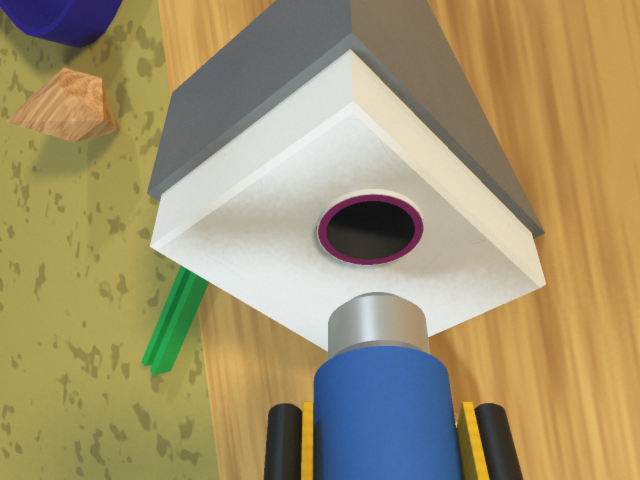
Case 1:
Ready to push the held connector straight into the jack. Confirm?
Yes. It's lined up and straight, so guide it straight in.
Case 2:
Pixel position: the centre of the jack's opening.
[370, 231]
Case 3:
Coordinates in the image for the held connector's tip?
[375, 311]
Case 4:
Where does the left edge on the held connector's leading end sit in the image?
[342, 313]
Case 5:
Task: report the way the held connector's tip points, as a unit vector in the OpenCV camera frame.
[0.00, -0.76, 0.65]
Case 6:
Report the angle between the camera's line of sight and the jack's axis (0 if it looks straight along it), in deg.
48.3°
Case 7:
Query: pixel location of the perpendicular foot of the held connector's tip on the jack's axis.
[375, 311]
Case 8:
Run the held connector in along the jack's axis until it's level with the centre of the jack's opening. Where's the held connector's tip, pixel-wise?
[370, 231]
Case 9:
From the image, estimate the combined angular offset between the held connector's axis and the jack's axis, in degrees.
0.4°
